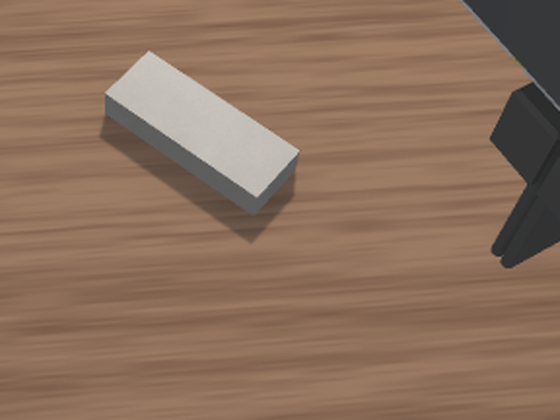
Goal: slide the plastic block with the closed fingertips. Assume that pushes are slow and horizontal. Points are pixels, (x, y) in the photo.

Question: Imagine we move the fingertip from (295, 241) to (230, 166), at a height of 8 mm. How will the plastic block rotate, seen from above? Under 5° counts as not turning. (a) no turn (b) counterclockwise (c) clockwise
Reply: a
